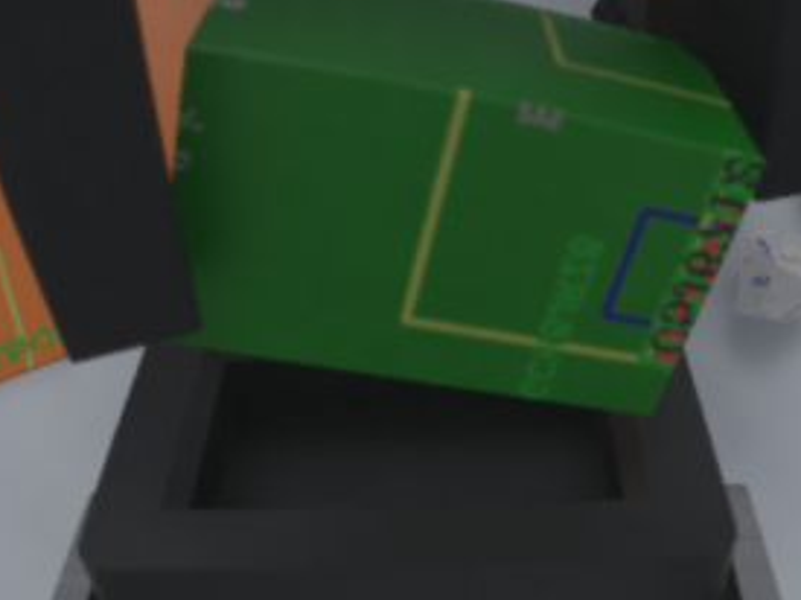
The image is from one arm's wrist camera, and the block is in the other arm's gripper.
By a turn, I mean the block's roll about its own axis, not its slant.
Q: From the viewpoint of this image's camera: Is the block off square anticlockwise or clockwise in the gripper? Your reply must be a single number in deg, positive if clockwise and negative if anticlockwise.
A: 18
